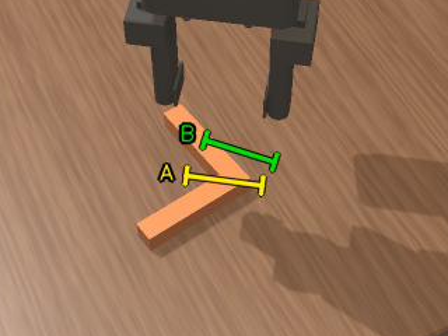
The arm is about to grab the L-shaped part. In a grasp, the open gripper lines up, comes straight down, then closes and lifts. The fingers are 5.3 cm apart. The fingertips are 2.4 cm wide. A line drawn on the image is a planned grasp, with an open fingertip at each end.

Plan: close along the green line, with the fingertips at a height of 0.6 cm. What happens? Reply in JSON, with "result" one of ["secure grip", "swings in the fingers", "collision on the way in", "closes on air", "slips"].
{"result": "collision on the way in"}
